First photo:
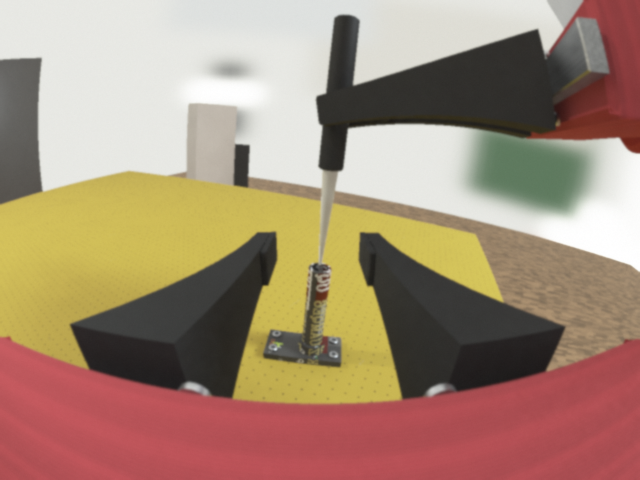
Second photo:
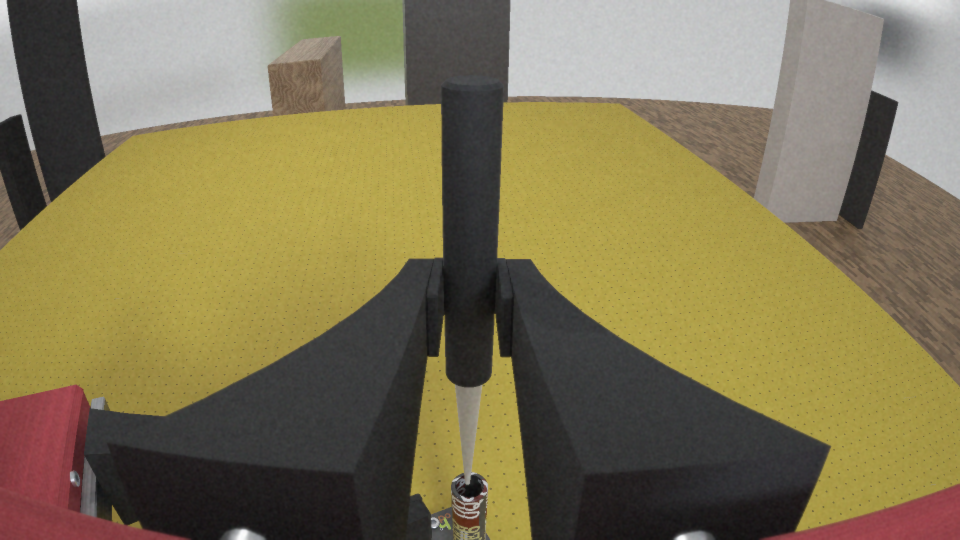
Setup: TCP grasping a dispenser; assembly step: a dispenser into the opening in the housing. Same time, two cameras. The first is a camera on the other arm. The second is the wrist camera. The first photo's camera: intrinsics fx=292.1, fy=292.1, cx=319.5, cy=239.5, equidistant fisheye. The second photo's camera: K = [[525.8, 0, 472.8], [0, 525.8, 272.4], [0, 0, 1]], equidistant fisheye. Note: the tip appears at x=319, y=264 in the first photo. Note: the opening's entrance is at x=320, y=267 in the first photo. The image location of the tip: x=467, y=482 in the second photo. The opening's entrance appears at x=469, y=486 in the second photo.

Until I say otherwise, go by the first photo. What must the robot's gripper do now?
It's lined up and straight, so slide it straight in.
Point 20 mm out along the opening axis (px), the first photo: x=323, y=234
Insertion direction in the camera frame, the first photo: [-0.10, 0.92, 0.37]
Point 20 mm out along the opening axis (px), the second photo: x=469, y=451
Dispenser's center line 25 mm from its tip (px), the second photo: x=467, y=437
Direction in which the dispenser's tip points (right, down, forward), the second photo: [-0.01, 0.85, 0.53]
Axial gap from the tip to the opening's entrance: 2.1 mm
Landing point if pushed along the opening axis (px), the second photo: x=467, y=486
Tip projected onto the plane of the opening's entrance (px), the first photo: x=319, y=267
